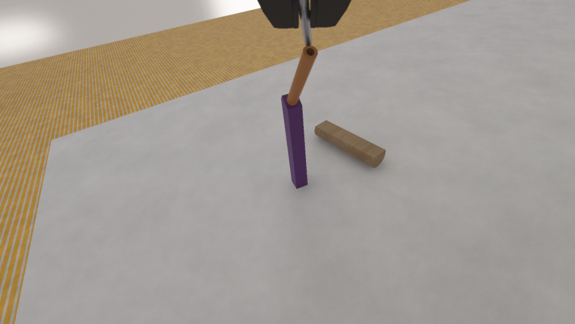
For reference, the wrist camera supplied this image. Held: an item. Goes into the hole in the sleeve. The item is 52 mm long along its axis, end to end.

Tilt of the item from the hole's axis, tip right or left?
right
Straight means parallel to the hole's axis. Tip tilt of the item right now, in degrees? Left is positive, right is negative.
-9°
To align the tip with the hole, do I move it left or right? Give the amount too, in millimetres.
right, 2.8 mm
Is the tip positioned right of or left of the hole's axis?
left
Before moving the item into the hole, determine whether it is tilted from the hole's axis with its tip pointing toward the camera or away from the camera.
away
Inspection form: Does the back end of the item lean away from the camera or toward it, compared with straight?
The back end leans 22° toward the camera.
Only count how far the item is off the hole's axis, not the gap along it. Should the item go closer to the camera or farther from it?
Closer
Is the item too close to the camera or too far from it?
Too far
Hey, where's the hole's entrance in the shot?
[310, 51]
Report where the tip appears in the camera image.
[308, 42]
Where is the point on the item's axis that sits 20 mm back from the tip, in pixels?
[306, 24]
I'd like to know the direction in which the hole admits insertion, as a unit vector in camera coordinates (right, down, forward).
[-0.16, 0.23, 0.96]
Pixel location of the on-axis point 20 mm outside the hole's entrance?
[321, 23]
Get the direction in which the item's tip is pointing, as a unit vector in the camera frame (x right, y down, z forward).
[0.12, -0.08, 0.99]
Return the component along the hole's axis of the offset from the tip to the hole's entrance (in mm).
2.7 mm
